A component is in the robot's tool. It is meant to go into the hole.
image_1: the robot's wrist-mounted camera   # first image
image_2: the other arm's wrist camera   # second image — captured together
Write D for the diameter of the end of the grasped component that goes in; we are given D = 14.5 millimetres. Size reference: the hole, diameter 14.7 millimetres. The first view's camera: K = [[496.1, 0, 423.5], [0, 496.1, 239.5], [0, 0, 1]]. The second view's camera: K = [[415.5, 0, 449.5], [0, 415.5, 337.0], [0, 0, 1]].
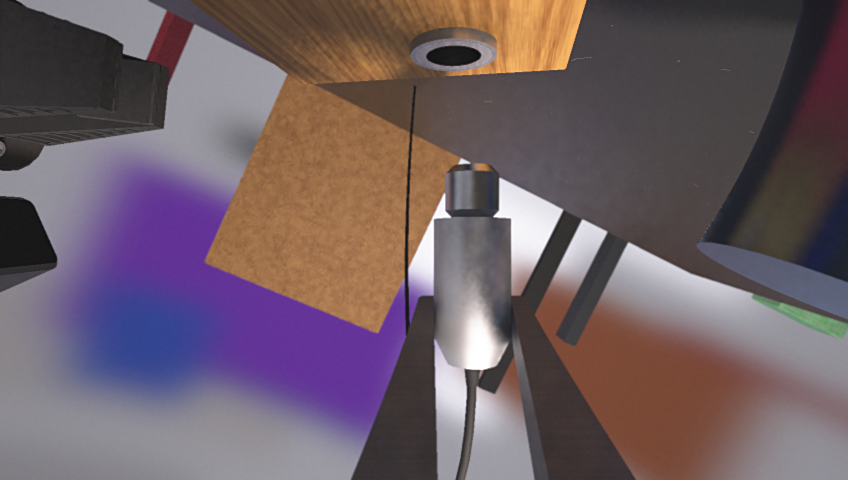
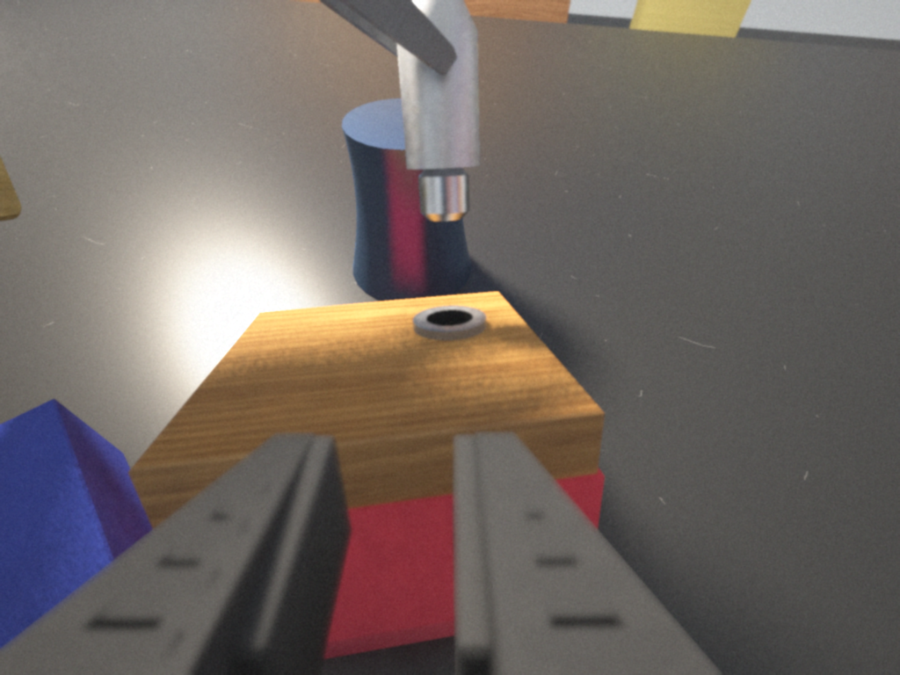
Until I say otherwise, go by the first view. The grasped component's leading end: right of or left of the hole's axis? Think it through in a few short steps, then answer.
Tip at (472, 166), hole at (453, 56)
Gap along the axis ≈ 29.4 mm
Pushed straight in, it lands at (472, 56)
Its miss has a component of 18.6 px right
Scale that way ≈ 3.77 px/mm
Offset = 18.6 / 3.77 = 4.9 mm
Final answer: right
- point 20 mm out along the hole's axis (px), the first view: (453, 131)
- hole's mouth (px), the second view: (449, 317)
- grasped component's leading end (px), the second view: (445, 218)
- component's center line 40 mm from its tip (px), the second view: (438, 58)
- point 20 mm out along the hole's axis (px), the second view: (446, 253)
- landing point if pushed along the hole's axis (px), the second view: (449, 312)
